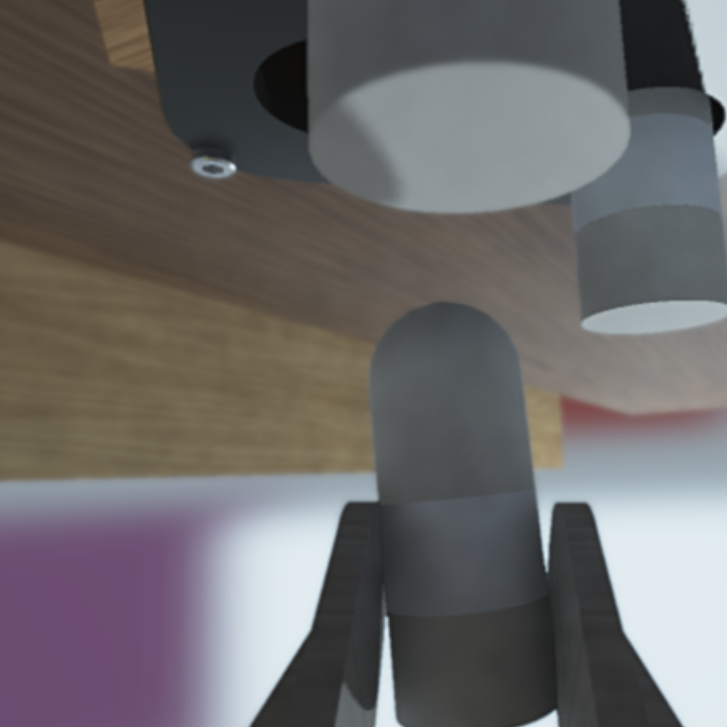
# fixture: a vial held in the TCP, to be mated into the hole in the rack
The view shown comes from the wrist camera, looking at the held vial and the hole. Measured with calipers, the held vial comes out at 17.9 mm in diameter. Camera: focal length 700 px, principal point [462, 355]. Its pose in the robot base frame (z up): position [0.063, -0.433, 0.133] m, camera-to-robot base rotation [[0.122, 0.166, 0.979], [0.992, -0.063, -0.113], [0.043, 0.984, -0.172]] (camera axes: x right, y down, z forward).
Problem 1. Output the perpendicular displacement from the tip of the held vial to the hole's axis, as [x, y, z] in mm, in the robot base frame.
[-9.6, -7.4, 0.0]

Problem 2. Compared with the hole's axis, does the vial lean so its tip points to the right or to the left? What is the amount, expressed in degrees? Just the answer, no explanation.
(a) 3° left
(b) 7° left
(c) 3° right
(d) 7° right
a

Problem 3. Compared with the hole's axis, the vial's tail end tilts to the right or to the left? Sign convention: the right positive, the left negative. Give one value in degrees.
+3

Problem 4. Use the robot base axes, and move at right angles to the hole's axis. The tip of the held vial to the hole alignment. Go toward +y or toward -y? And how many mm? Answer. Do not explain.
7.4 mm -y

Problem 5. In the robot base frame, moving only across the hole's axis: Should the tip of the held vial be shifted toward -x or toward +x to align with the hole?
-x

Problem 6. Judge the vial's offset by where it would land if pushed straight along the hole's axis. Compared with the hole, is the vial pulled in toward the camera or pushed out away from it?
Pushed out
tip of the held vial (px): [438, 305]
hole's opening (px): [353, 95]
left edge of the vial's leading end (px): [423, 307]
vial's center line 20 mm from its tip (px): [455, 475]
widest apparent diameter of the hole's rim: 195 px
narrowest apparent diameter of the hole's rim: 105 px
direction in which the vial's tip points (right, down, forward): [-0.10, -0.98, 0.17]
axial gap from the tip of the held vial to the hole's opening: 22.5 mm
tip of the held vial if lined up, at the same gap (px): [356, 289]
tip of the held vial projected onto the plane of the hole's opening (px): [432, 129]
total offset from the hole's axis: 12.1 mm
